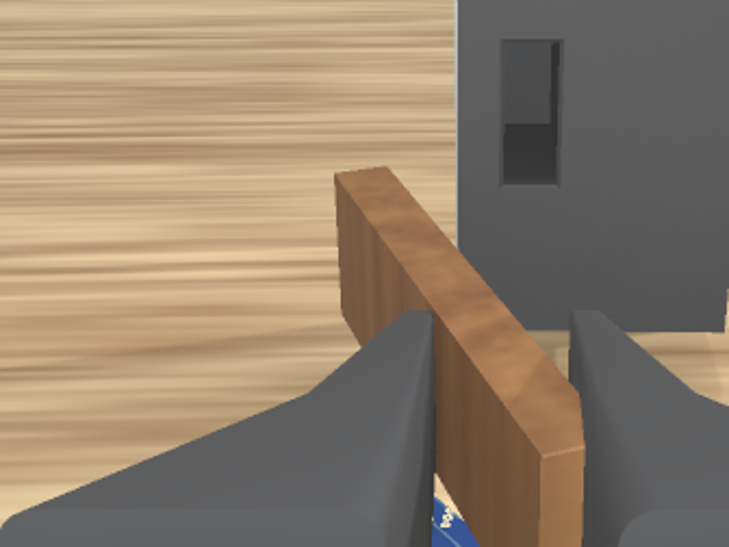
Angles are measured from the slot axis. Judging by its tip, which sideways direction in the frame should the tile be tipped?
Right

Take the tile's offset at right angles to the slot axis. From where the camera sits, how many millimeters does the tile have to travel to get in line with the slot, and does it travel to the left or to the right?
18.5 mm, to the right

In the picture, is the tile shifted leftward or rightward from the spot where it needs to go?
It's shifted leftward.

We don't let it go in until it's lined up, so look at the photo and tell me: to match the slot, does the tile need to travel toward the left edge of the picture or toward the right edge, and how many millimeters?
Toward the right edge, 18.5 mm

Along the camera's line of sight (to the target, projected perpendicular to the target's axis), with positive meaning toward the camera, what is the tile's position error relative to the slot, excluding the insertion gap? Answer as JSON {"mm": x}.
{"mm": -12.9}

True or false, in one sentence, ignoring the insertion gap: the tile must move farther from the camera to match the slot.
False, it must not move farther from the camera.
